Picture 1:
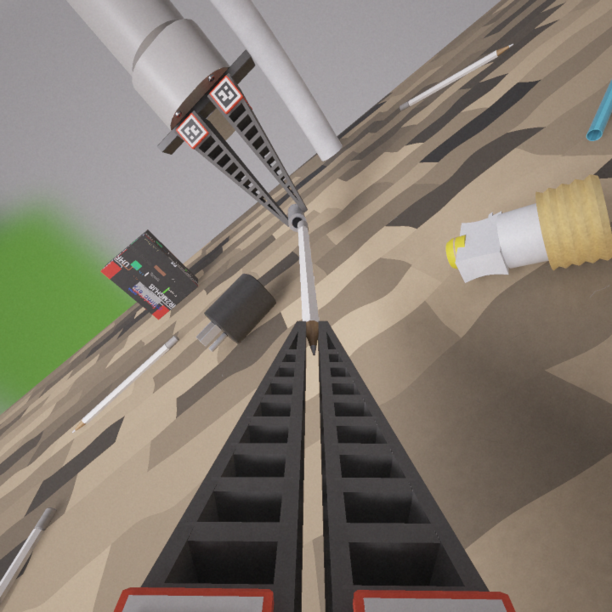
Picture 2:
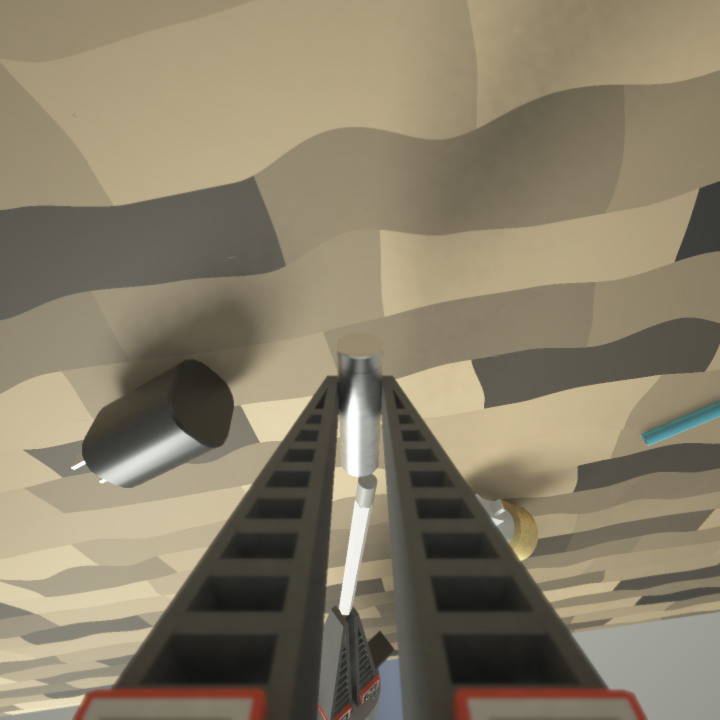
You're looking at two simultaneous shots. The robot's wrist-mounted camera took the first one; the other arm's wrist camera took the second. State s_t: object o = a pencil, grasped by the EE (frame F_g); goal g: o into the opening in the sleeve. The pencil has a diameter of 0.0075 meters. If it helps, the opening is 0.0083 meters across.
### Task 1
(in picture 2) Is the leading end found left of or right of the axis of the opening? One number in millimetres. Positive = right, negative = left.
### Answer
+3.0
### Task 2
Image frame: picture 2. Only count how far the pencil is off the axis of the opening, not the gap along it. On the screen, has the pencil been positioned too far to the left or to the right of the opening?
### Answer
It has been positioned too far to the right.
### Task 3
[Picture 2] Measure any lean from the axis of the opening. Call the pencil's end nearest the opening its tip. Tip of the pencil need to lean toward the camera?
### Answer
No
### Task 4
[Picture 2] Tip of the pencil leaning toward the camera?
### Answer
Yes
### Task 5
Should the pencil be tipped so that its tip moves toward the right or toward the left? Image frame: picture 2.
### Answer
Its tip should move toward the left.
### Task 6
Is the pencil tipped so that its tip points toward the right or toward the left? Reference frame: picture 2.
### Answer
Its tip points toward the right.
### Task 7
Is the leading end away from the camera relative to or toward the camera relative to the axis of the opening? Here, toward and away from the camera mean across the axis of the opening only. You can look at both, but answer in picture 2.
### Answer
away
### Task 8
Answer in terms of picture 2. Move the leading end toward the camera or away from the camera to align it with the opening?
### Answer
toward
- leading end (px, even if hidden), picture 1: (302, 225)
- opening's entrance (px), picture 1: (297, 222)
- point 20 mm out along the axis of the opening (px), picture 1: (298, 228)
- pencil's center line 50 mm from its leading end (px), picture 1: (305, 251)
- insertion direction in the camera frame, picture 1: [-0.06, -0.43, 0.90]
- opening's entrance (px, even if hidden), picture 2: (359, 461)
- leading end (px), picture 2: (368, 479)
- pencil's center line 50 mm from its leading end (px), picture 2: (356, 543)
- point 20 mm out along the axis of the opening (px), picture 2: (359, 495)
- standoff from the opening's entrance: 11.9 mm
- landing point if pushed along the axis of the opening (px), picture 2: (368, 457)
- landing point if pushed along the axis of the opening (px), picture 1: (301, 221)
